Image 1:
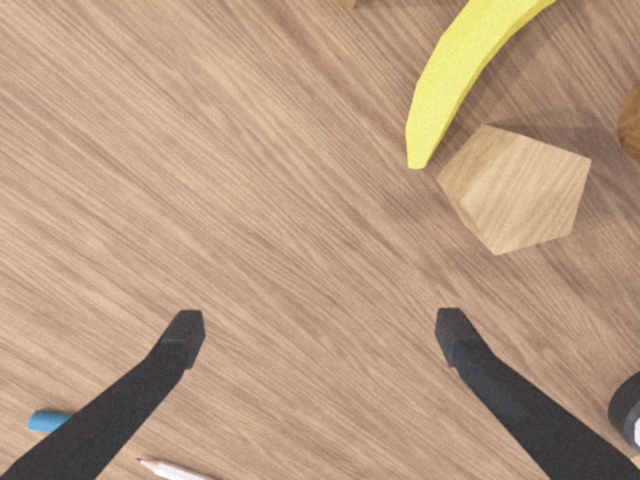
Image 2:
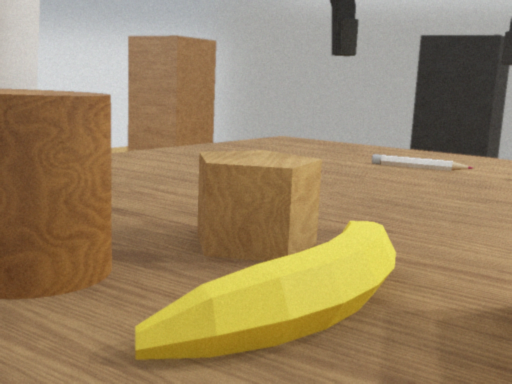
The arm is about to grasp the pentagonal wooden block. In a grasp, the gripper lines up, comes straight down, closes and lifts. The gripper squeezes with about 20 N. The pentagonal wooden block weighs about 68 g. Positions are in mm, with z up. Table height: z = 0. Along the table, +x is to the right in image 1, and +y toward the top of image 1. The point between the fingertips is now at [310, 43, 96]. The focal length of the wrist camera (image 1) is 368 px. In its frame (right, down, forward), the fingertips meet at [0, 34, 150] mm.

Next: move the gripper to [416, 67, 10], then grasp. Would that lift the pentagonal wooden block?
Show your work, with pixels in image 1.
Open fingertips: [417, 202] and [575, 200]
Their height above the table: 10 mm
Way in: clear.
The fingers overlap it by 33 mm from their tips.
Width at the pads: 54 mm
Once gripped, the pads press on it about 20° from head-on.
Weight: about 68 g
Center of mass: [506, 187], 12 mm horizontally from the middle of where it's gripped
The pads can hold that.
Answer: Yes
